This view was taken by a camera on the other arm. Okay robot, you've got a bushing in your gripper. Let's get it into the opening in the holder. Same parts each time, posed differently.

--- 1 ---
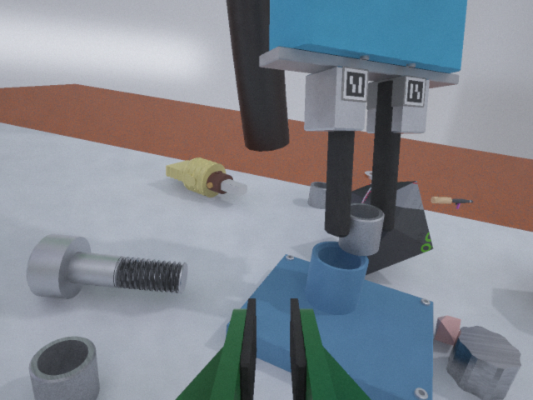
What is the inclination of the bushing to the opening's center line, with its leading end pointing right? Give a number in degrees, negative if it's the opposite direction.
4.5

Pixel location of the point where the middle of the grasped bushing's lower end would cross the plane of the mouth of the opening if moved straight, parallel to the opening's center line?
[357, 248]

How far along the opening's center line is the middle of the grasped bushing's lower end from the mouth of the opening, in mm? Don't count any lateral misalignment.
2.4 mm

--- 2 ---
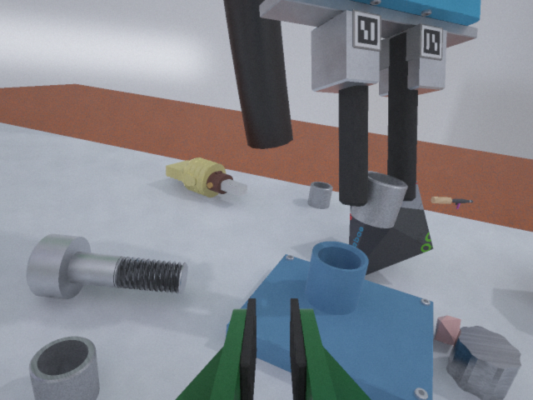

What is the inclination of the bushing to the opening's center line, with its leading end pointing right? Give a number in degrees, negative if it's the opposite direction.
-4.3

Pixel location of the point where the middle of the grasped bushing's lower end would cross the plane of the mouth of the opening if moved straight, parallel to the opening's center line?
[361, 260]

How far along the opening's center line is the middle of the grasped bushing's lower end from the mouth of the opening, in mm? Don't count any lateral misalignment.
28.2 mm

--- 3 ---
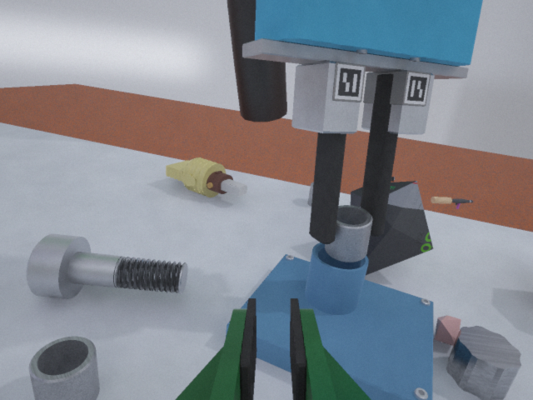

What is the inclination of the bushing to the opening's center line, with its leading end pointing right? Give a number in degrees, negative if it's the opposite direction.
3.8

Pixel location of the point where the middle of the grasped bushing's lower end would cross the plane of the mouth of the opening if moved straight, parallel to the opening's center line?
[344, 255]

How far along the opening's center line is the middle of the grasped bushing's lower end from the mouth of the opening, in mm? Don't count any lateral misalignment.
4.4 mm

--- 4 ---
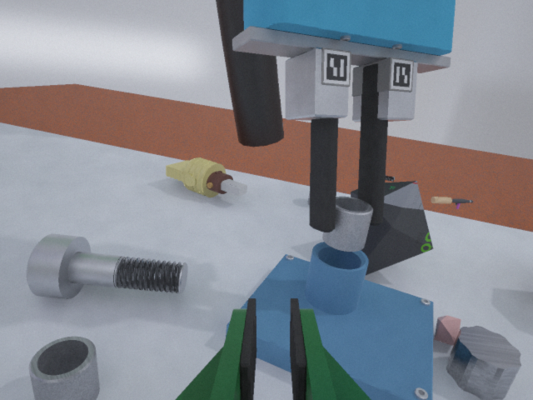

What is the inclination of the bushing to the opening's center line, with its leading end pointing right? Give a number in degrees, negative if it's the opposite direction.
0.0

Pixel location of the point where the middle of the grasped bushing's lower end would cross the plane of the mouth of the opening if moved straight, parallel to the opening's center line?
[340, 255]

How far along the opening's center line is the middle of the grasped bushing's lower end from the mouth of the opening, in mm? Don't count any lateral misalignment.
10.0 mm

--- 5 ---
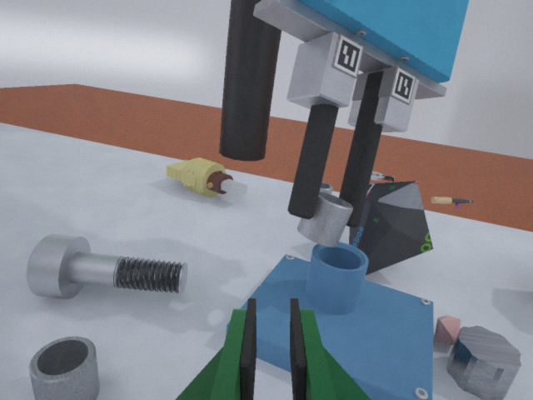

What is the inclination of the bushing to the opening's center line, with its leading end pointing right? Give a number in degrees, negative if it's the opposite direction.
-11.6

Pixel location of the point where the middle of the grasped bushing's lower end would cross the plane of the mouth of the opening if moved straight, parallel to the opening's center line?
[313, 255]

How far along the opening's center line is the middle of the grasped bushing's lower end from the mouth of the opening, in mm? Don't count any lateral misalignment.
13.5 mm

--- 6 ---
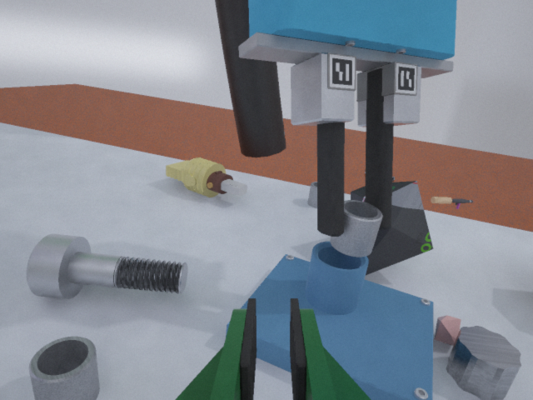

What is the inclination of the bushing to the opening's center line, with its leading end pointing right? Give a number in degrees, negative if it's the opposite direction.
-2.5

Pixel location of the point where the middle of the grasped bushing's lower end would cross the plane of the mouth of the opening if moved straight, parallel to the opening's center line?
[347, 257]

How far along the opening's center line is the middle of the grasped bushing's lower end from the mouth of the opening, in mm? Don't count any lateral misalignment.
8.7 mm

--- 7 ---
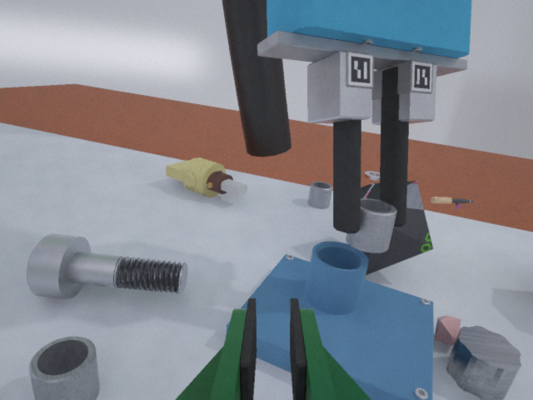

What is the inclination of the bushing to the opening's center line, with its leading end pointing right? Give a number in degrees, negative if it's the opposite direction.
1.7

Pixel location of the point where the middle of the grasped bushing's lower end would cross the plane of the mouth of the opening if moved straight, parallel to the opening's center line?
[363, 257]

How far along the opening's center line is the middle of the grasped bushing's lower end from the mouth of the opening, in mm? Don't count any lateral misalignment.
10.6 mm
